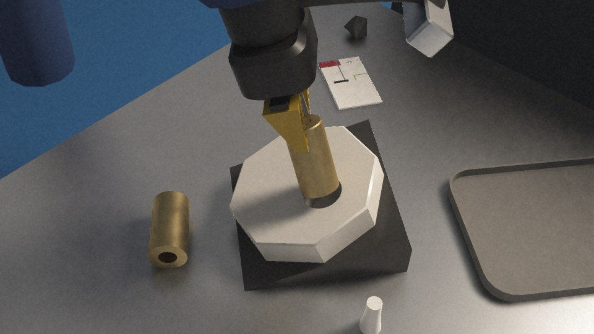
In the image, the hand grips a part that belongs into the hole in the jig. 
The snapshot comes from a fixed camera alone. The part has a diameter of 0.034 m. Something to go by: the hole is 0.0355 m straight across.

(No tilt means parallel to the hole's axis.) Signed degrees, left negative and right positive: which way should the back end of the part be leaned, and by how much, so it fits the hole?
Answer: -9°

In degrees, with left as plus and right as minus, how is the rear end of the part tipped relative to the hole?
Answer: -9°

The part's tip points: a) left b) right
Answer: a

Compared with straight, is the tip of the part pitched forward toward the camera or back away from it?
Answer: The tip is pitched forward toward the camera.

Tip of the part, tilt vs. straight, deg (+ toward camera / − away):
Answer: 20°

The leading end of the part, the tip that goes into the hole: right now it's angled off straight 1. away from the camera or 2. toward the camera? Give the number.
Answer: 2
